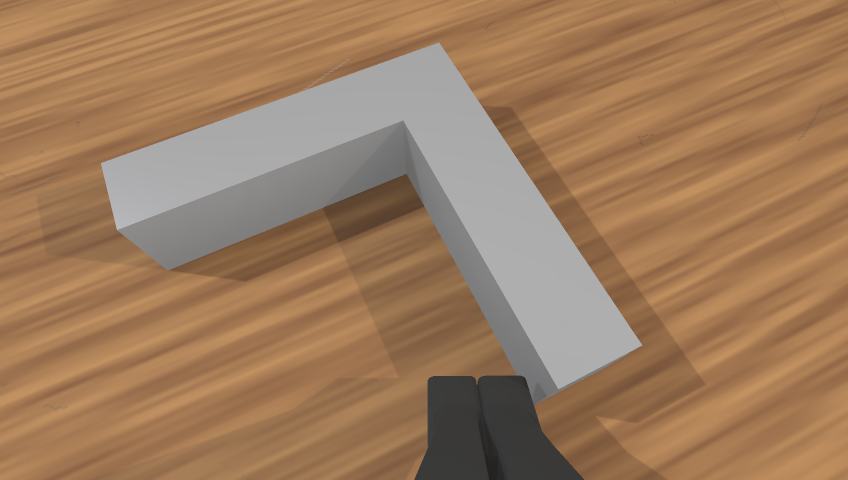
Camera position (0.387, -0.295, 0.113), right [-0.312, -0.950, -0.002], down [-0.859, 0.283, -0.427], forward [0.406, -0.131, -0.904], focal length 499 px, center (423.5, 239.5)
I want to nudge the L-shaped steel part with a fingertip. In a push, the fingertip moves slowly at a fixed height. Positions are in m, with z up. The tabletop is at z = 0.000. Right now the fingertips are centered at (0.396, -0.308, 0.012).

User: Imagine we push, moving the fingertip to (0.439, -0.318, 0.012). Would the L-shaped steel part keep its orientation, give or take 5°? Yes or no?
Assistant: No

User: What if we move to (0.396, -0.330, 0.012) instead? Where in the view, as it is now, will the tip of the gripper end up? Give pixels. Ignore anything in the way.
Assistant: (578, 362)

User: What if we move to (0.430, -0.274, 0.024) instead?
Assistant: (250, 273)

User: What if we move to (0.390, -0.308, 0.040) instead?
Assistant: (510, 414)
